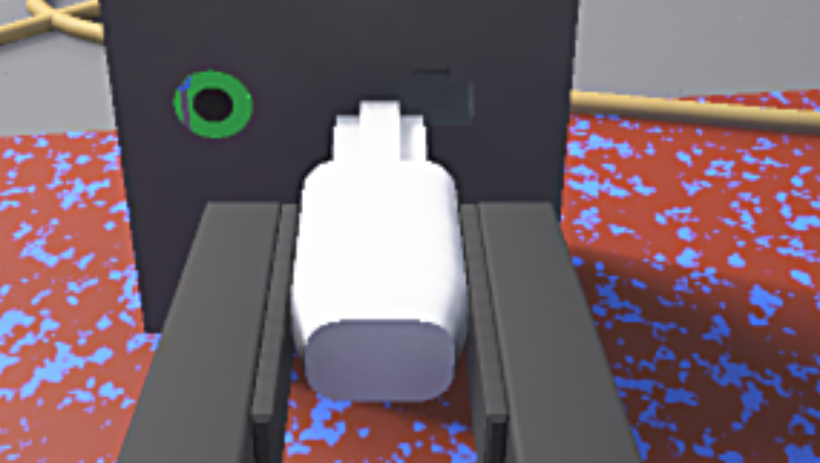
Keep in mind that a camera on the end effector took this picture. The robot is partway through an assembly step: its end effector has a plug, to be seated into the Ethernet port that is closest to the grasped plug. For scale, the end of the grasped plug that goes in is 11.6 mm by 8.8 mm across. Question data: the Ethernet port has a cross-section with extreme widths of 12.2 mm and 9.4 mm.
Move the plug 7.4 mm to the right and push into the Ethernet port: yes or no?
Yes. It's already straight, so go ahead.

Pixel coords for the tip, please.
[379, 136]

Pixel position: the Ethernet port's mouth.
[430, 103]

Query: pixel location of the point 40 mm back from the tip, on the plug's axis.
[379, 359]

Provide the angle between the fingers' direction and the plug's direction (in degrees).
0 degrees

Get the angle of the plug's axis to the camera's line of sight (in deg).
33 degrees

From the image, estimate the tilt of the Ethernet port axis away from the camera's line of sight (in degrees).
31 degrees

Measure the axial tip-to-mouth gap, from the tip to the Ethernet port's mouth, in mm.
8.7 mm

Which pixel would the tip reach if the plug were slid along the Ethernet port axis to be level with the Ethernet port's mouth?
[379, 103]

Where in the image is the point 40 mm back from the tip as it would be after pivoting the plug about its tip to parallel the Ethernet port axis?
[379, 359]

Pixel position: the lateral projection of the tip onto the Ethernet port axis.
[434, 136]
